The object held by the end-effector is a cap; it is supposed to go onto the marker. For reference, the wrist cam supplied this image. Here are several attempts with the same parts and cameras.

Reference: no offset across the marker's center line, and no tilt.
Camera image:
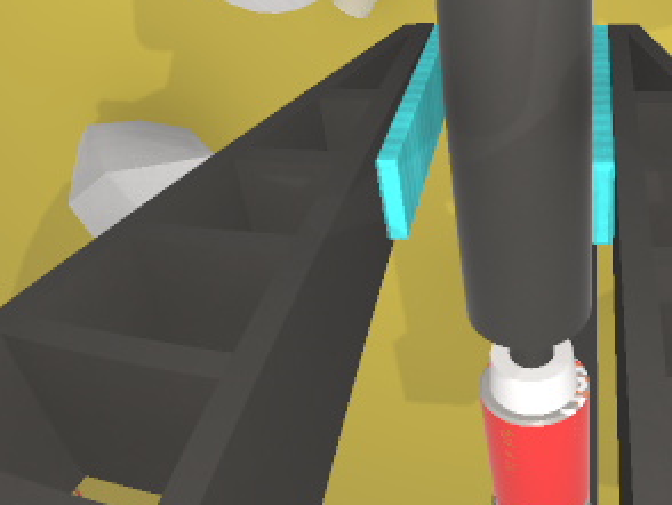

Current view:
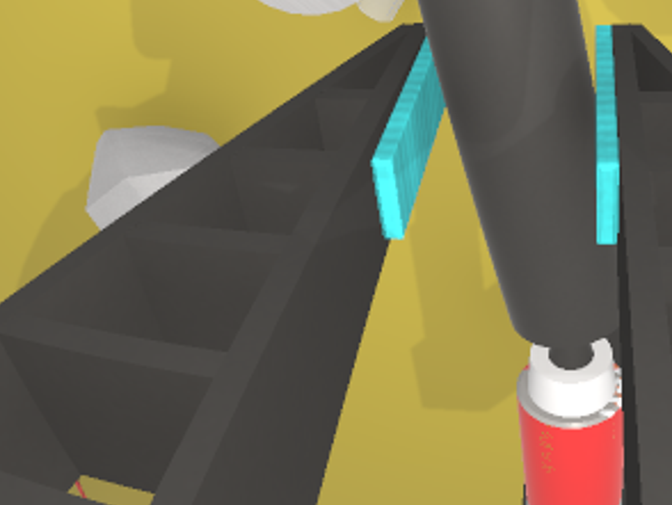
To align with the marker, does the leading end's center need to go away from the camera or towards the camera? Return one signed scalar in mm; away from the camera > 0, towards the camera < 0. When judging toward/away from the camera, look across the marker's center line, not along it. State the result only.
0.1
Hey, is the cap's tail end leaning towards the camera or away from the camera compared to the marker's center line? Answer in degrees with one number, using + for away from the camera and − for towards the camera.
0
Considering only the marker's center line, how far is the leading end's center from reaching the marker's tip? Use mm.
5.9 mm
